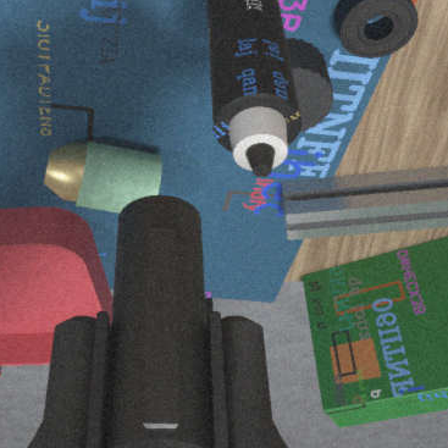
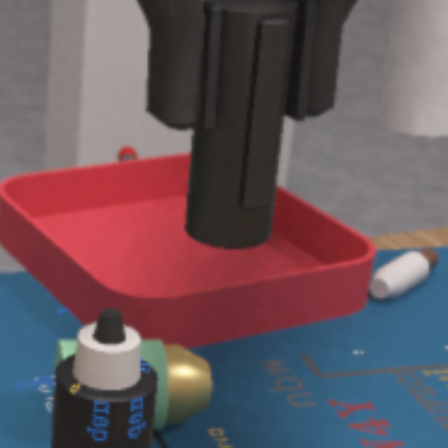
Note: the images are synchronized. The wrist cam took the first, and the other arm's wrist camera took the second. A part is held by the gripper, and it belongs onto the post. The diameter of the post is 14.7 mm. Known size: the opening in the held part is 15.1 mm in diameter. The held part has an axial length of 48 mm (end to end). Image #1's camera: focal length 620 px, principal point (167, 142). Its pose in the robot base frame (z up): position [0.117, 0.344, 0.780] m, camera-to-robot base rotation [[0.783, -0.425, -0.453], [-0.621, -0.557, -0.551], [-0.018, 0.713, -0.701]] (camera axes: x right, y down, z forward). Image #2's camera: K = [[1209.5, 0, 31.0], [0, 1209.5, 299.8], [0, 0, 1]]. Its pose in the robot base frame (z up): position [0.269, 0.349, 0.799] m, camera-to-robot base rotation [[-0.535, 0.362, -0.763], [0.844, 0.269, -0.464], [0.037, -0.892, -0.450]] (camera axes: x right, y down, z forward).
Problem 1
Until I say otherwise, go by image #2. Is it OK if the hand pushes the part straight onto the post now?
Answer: Not yet. Shift the part 22.6 mm left and 8.7 mm towards the camera. Then push it straight on.
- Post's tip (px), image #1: (262, 171)
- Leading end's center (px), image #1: (159, 220)
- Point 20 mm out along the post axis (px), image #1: (270, 239)
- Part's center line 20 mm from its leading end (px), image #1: (159, 303)
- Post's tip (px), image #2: (111, 312)
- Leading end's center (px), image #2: (227, 232)
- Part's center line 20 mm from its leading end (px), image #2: (236, 141)
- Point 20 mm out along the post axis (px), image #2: (117, 226)
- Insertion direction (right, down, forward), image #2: [-0.04, 0.89, 0.45]
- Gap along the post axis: 17.2 mm
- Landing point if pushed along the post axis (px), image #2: (218, 304)
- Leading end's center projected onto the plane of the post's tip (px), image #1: (161, 162)
